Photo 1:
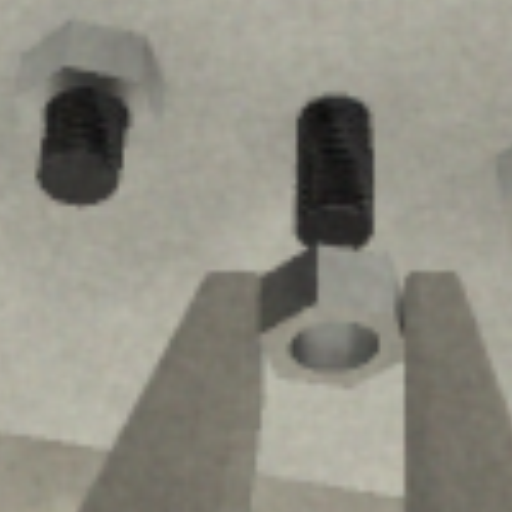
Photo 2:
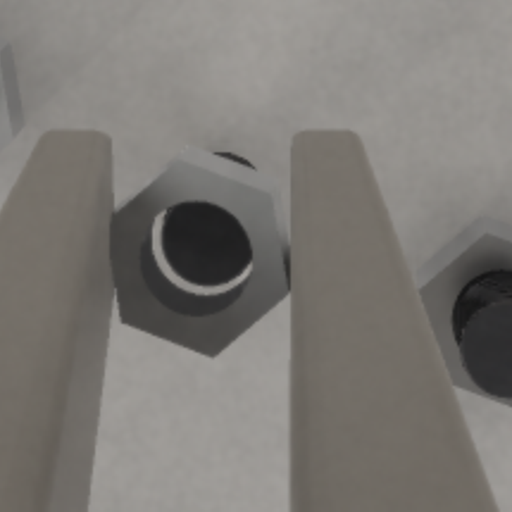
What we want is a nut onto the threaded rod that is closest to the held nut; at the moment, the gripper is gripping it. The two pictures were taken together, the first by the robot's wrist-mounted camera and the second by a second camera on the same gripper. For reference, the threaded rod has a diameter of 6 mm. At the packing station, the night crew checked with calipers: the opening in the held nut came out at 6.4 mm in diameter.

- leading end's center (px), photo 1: [332, 285]
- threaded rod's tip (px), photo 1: [334, 232]
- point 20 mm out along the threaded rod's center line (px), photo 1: [333, 481]
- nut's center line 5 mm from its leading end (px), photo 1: [334, 345]
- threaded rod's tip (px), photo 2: [208, 239]
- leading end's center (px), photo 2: [206, 239]
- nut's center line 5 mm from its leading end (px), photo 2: [196, 258]
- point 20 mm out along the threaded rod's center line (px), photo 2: [179, 338]
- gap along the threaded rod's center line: 3.9 mm
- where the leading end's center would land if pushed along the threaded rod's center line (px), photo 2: [210, 222]
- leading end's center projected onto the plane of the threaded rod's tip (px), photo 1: [332, 241]

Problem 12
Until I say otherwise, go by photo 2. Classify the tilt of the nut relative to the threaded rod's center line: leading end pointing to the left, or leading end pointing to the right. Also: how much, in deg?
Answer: right, 2.0°

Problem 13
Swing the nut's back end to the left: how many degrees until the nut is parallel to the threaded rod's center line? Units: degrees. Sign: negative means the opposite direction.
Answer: -2.0

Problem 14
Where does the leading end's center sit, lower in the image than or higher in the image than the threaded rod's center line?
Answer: higher

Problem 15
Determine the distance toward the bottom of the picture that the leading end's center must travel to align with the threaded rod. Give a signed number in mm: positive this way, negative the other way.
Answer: 1.0

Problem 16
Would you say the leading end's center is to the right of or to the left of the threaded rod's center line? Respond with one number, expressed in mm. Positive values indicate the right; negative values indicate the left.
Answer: 0.2

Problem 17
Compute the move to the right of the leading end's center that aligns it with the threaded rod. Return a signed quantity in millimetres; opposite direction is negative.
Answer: -0.2
